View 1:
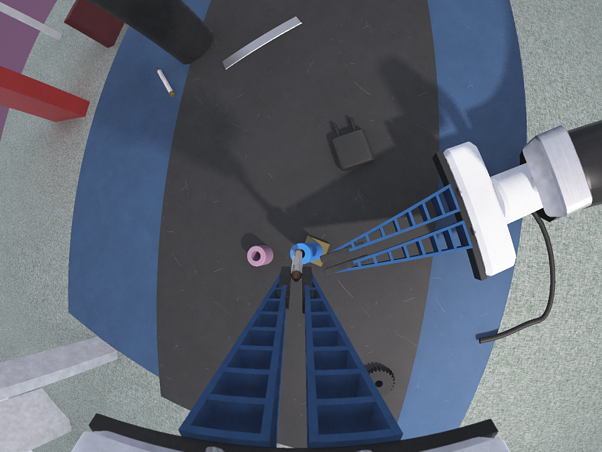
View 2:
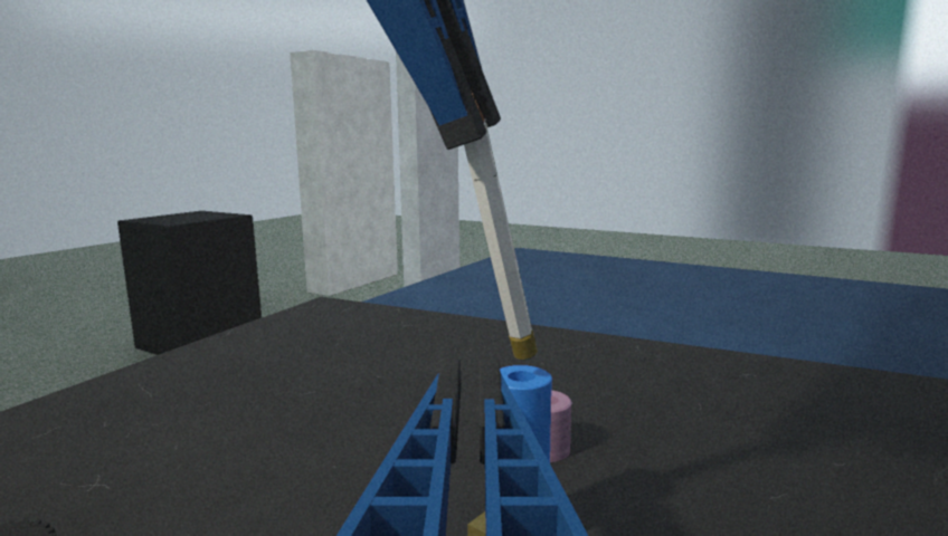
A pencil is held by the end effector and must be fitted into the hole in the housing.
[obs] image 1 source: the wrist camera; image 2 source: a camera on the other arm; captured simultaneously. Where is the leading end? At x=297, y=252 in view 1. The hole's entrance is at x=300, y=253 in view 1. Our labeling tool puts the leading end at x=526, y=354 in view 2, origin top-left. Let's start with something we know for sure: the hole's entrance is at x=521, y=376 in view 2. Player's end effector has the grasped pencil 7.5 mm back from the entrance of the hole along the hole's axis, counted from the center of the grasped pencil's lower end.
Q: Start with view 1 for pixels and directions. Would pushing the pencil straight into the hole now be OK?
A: No. Swing the pencil's back end 11° up in the image and 14° away from the camera, pivoting on its leading end. Shift the pencil 1.4 mm down in the image. Then guide it straight in.

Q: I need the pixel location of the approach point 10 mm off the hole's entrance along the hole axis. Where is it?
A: x=296, y=254

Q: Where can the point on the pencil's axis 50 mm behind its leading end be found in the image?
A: x=297, y=266

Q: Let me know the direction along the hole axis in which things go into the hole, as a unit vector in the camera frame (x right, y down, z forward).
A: [0.28, 0.04, 0.96]

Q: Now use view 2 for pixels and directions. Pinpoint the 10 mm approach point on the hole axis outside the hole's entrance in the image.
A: x=521, y=346

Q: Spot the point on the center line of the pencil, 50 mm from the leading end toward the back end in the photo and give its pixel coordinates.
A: x=492, y=209

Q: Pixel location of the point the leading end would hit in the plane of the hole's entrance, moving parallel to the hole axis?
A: x=525, y=376

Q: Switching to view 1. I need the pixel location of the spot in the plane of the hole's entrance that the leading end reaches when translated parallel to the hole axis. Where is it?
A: x=300, y=252

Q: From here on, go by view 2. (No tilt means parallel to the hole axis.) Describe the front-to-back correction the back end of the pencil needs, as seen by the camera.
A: Leaning away from the camera

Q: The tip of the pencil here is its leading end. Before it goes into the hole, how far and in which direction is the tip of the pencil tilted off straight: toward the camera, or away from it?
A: 14° away from the camera
